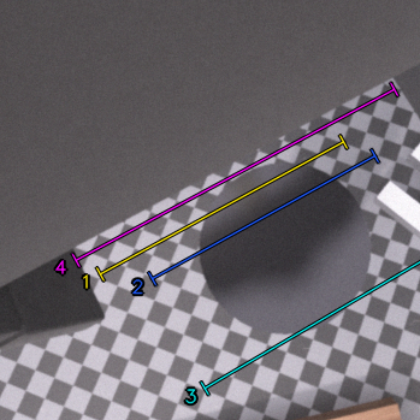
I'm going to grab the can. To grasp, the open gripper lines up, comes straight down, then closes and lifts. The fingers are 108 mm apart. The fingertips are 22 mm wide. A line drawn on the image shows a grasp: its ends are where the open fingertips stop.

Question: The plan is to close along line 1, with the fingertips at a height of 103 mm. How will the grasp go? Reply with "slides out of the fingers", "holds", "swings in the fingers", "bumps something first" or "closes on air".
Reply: slides out of the fingers
